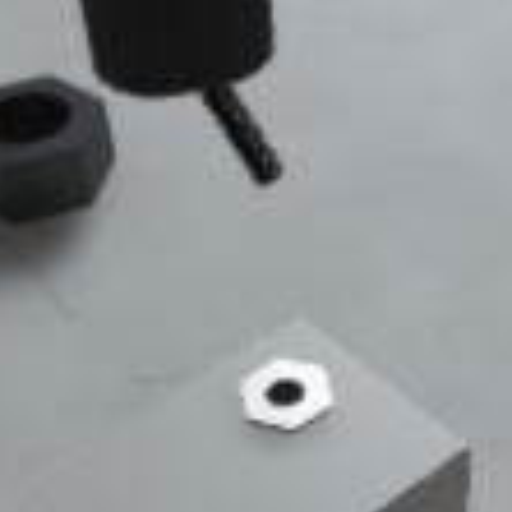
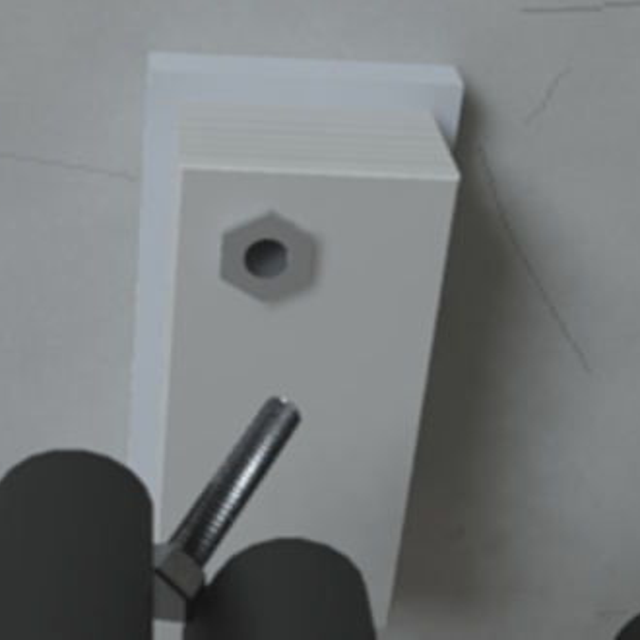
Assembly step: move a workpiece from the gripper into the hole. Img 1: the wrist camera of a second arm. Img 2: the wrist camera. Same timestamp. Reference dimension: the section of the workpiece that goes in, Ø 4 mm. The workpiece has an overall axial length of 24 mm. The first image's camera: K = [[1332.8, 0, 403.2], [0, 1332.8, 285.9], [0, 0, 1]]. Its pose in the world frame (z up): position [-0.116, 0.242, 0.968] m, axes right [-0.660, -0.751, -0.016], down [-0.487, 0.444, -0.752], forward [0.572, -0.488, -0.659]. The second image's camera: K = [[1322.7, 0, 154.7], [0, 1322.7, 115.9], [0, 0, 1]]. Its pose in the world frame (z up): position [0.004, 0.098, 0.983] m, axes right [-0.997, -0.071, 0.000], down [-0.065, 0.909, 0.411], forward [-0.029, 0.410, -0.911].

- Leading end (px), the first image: [272, 178]
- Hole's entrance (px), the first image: [285, 392]
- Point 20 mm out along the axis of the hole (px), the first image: [272, 273]
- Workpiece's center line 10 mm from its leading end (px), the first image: [224, 103]
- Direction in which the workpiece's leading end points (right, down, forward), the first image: [0.49, 0.79, 0.37]
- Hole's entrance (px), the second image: [266, 258]
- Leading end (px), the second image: [283, 411]
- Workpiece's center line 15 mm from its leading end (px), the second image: [208, 521]
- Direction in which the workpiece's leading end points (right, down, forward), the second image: [0.51, -0.49, 0.70]
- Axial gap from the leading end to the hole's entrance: 32.3 mm
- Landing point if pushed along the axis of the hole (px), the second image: [259, 244]
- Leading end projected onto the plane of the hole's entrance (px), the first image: [292, 381]
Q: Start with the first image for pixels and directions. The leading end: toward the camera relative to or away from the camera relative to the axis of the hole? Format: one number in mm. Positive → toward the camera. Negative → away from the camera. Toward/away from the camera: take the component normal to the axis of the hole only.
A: -1.9
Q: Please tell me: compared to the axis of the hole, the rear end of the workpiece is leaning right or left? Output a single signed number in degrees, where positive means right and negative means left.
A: -26
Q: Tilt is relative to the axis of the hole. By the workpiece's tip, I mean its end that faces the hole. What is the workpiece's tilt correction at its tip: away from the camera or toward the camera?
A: The tip needs 20° away from the camera.
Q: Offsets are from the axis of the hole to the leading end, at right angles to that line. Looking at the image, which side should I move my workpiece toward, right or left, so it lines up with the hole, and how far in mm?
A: Left, 1.0 mm
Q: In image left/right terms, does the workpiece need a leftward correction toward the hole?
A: Yes
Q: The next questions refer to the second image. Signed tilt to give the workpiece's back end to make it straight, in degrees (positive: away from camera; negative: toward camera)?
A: -5°
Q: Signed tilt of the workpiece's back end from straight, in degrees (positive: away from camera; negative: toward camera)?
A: +5°
